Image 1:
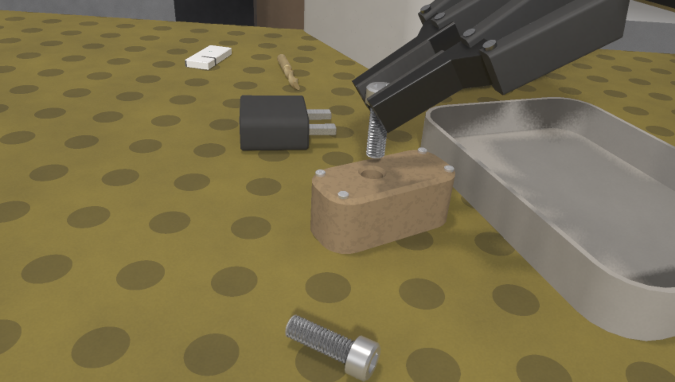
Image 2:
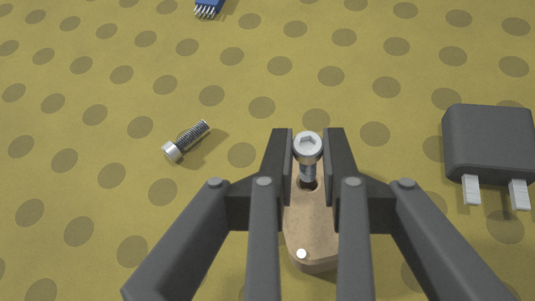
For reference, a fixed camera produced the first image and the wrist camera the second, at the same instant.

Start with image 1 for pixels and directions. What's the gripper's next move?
Shift the held part 0.5 mm left. Then slide it straight in.
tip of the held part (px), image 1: [375, 154]
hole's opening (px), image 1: [372, 172]
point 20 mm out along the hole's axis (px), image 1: [376, 129]
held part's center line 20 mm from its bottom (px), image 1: [379, 110]
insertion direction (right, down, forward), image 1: [-0.06, 0.86, 0.51]
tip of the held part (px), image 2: [307, 174]
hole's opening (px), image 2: [308, 181]
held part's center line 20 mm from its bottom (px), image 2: [307, 155]
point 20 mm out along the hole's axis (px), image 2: [308, 163]
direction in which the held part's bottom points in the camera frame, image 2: [0.10, 0.47, 0.88]
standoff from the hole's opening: 8.6 mm
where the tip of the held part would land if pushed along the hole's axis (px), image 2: [307, 182]
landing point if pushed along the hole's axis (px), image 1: [373, 172]
